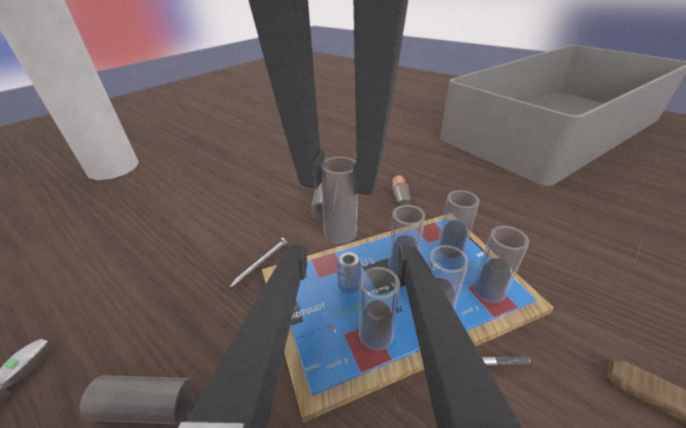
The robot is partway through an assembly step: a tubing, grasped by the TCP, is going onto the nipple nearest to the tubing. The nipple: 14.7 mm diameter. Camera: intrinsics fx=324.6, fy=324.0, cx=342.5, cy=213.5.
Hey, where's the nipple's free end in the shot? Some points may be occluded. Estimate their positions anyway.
(348, 259)
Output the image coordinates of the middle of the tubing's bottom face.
(340, 233)
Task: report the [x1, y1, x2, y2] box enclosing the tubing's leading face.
[324, 223, 356, 244]
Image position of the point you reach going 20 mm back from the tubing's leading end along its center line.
(340, 204)
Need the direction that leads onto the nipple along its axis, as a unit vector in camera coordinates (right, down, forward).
[0.03, 0.78, 0.62]
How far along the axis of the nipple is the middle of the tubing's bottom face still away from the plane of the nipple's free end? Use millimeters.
15 mm
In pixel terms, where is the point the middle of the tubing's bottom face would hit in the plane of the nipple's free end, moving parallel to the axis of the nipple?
(341, 252)
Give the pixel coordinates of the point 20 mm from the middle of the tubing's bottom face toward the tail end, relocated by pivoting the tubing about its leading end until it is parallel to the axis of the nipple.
(339, 205)
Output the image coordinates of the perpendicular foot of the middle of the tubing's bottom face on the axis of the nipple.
(348, 240)
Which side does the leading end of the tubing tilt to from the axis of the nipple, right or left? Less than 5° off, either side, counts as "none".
none
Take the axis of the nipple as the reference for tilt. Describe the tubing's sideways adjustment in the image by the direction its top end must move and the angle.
Left, 2°
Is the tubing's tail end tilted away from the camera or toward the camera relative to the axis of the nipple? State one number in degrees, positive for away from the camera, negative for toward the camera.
3
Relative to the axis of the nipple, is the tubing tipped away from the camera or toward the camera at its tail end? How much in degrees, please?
away, 3°
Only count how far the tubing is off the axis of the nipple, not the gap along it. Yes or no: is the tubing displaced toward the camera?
No
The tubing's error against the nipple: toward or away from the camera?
Away
